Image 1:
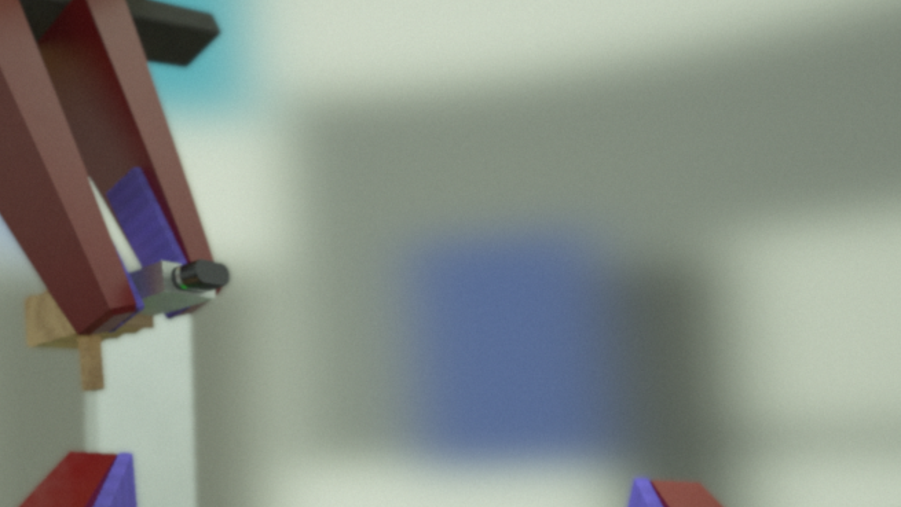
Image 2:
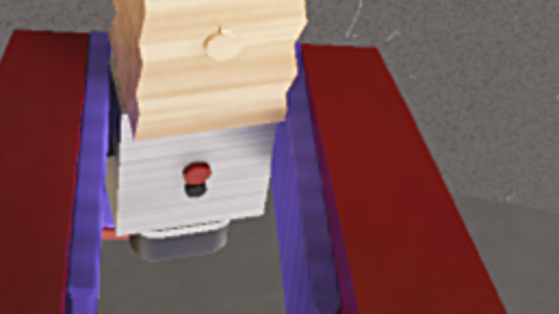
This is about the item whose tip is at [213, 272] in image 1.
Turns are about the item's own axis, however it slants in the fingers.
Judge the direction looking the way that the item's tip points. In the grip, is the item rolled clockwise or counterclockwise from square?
Counterclockwise
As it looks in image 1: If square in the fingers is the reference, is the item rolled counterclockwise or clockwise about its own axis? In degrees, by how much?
13 deg clockwise
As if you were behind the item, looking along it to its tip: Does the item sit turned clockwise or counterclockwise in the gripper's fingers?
Counterclockwise
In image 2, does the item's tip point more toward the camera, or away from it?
Away
